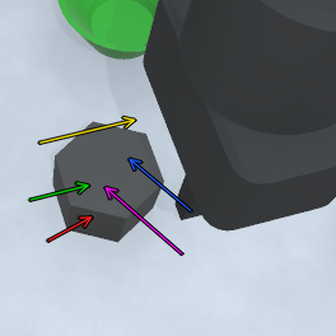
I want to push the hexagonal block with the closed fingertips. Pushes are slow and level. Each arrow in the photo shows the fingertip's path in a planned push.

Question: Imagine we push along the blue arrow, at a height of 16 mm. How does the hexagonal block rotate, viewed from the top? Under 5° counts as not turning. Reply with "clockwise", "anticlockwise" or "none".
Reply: anticlockwise
